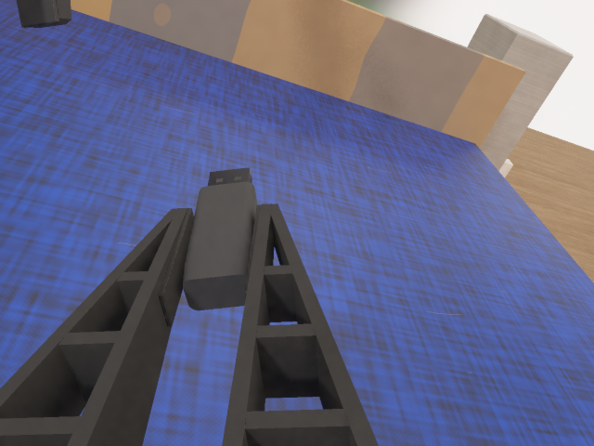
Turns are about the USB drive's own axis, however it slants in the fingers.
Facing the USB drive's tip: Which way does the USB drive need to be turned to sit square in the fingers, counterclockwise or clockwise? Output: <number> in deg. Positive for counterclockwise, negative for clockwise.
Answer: +2
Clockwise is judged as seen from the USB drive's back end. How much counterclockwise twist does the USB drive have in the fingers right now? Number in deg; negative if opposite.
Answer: +2
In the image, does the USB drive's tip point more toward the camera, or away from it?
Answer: away
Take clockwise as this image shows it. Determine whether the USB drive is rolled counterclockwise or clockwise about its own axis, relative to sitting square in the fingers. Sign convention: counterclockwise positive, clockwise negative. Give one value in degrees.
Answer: +2
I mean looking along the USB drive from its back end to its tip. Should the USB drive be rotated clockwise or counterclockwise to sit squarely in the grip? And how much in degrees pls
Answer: 2 deg clockwise
